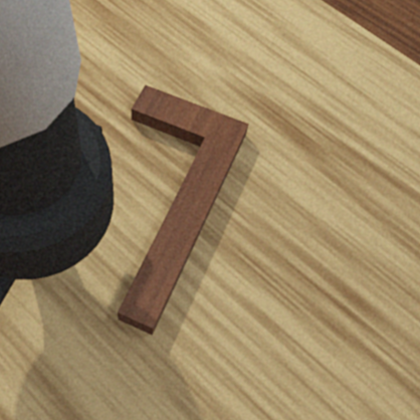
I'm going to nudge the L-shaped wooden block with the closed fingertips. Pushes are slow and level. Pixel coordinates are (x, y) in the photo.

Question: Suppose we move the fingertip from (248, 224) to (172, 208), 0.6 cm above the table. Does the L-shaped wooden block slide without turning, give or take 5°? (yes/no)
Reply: no

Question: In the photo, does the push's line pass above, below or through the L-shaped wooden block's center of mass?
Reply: Below it

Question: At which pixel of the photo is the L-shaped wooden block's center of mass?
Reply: (183, 188)

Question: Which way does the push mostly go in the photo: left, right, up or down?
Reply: left
